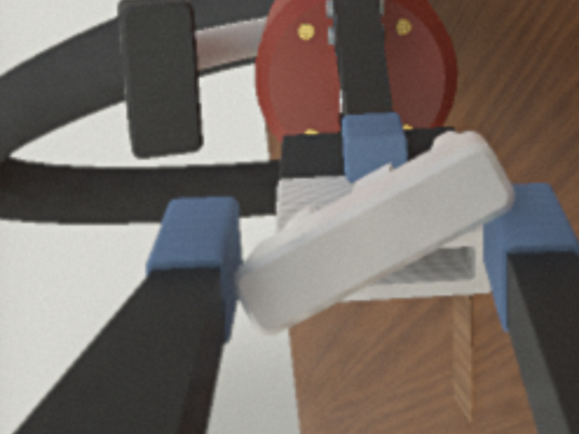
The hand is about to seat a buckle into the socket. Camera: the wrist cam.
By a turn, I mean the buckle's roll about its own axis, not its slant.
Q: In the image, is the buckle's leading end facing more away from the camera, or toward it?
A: away

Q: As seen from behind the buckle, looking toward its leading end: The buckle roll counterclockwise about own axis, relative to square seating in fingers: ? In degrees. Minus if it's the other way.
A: +26

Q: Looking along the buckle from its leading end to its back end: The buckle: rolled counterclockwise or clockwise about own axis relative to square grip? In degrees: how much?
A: clockwise, 26°
